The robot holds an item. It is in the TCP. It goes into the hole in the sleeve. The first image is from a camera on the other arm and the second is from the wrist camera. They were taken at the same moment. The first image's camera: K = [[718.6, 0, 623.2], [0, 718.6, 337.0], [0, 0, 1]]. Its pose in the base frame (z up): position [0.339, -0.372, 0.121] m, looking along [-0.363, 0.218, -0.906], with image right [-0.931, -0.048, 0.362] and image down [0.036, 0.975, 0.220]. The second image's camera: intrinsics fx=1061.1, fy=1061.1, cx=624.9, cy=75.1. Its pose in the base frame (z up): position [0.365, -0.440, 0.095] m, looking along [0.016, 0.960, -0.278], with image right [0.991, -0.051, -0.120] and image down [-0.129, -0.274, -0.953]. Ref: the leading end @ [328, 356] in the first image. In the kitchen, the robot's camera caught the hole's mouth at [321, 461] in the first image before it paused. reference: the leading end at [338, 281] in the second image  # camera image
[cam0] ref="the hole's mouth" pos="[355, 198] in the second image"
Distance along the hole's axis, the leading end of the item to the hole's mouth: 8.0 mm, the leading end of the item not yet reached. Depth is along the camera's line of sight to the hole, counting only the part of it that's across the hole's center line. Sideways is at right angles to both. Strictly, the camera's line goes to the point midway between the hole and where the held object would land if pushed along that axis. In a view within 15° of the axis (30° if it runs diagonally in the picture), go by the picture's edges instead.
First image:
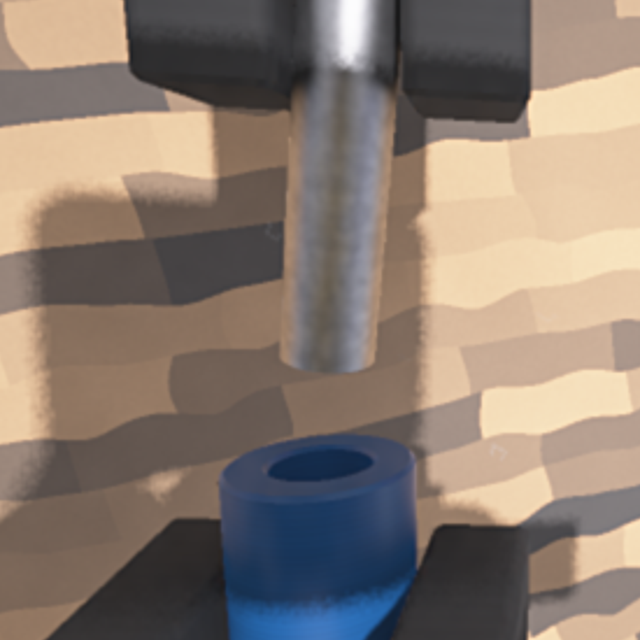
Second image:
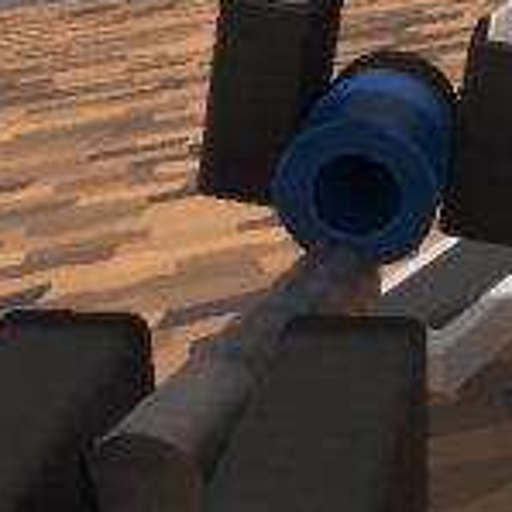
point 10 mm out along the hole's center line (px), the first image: [316, 343]
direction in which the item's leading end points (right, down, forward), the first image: [-0.18, 0.94, 0.29]
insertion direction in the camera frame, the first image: [-0.03, 0.98, 0.18]
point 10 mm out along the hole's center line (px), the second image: [333, 248]
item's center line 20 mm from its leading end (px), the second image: [241, 386]
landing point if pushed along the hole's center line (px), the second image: [355, 238]
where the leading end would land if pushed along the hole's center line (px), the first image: [332, 445]
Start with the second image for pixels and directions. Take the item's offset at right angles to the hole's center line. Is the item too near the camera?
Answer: No
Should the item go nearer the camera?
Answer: Yes
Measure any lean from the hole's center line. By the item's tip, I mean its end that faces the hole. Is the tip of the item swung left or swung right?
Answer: It's swung right.
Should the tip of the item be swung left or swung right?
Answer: It should be swung left.
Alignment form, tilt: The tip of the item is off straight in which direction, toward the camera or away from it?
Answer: The tip is off straight by 5° away from the camera.
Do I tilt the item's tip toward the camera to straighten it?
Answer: Yes.
